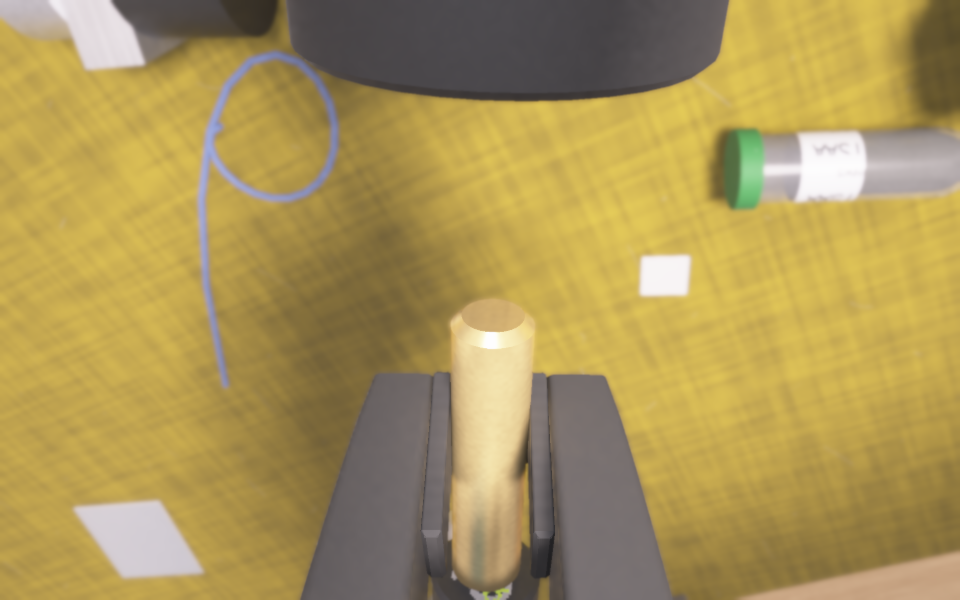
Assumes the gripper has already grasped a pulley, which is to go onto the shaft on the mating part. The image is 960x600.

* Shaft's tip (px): x=493, y=314
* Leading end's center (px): x=504, y=45
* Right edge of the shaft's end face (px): x=525, y=315
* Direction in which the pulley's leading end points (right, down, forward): [-0.02, 0.86, 0.52]
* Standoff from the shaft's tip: 26.0 mm
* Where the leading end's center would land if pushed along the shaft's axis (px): x=496, y=306

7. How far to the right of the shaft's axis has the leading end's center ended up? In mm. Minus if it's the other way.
0.3

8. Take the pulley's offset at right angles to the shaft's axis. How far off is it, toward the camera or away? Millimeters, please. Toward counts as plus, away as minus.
-1.8 mm

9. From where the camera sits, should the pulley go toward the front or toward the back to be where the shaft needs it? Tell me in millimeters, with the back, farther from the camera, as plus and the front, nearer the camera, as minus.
-1.8 mm
